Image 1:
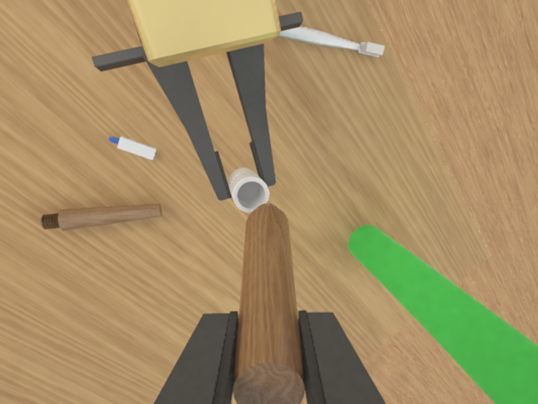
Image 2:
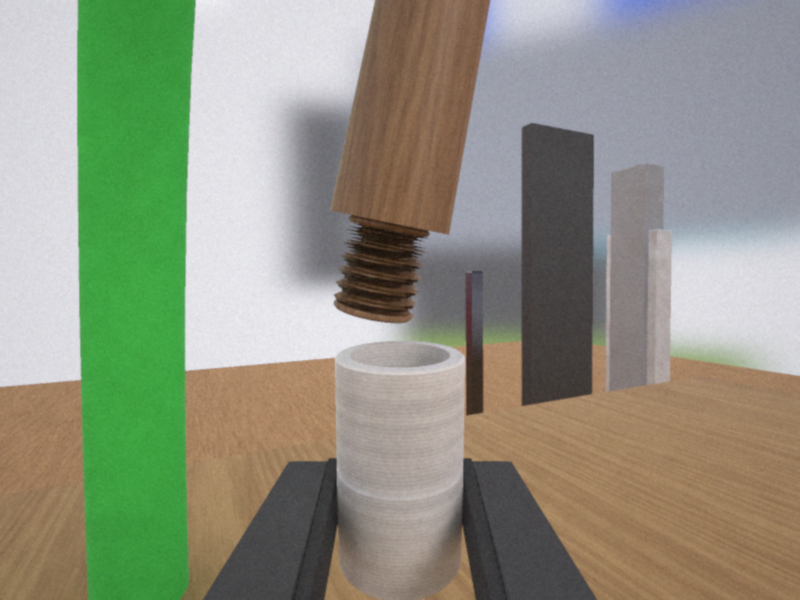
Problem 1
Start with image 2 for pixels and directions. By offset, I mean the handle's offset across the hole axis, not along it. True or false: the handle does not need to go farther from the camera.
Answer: True

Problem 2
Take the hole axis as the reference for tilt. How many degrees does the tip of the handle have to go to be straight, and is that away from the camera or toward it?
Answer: 3°, toward the camera

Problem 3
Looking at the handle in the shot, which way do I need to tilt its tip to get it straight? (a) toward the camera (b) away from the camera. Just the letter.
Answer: a

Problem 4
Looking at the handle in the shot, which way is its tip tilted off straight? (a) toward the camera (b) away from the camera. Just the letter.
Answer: b

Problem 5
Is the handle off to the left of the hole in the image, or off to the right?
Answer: It's off to the left.

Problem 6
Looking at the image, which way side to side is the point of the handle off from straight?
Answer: Left
